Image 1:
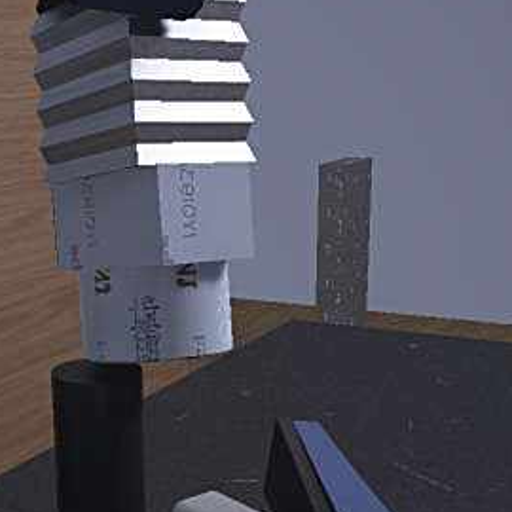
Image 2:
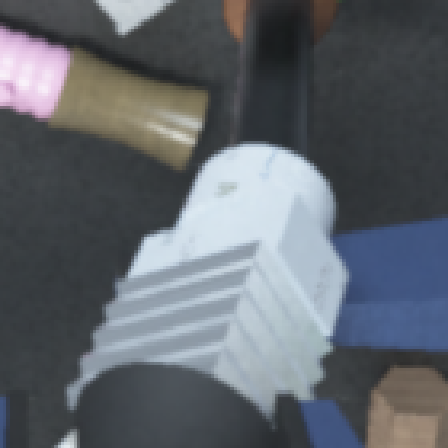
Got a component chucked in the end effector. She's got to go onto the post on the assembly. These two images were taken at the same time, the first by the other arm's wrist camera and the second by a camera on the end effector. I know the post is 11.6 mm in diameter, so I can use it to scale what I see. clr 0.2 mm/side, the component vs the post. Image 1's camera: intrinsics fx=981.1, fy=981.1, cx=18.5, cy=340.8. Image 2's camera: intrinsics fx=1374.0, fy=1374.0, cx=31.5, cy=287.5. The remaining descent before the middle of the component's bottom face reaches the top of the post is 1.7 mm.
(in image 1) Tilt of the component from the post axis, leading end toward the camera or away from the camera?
toward
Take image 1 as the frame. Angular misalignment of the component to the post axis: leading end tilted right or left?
right
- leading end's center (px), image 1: (157, 353)
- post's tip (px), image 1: (96, 370)
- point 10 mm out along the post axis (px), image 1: (93, 292)
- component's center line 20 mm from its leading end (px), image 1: (146, 193)
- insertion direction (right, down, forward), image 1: [0.05, 0.97, 0.25]
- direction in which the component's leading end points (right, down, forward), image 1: [0.08, 0.99, 0.08]
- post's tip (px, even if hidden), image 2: (262, 240)
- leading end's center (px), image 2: (264, 202)
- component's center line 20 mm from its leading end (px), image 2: (227, 301)
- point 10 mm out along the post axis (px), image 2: (258, 287)
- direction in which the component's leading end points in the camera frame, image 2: [0.34, -0.64, 0.69]
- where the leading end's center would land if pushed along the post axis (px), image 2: (264, 194)
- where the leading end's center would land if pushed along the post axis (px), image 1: (157, 367)
